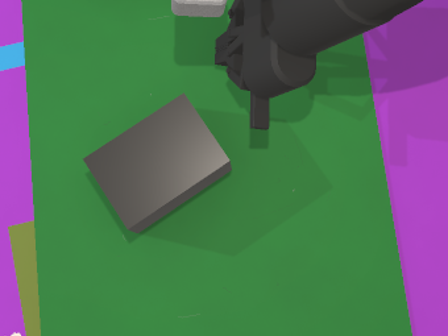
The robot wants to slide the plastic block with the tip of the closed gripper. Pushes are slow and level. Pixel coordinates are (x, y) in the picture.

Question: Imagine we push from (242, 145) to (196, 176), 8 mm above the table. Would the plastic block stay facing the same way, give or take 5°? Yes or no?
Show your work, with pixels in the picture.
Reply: In the picture, it goes mostly left.
The center of mass is at (160, 164).
The push's line passes below the center of mass.
Pushing left, below the center of mass, turns it clockwise.
Answer: No
